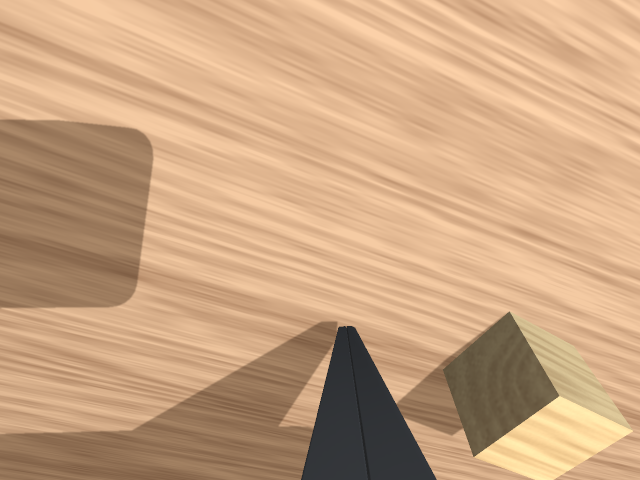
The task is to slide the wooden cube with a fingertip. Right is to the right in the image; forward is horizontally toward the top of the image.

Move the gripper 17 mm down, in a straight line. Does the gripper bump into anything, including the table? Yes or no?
Yes
